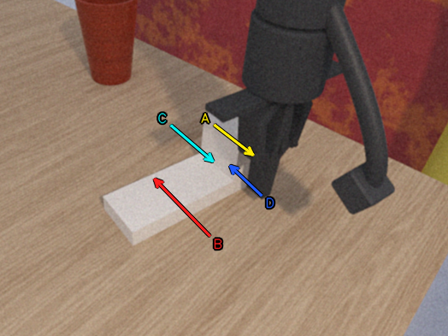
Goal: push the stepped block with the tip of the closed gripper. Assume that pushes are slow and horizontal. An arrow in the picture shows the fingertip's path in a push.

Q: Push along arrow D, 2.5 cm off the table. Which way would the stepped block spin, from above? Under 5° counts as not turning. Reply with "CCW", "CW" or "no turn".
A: CCW
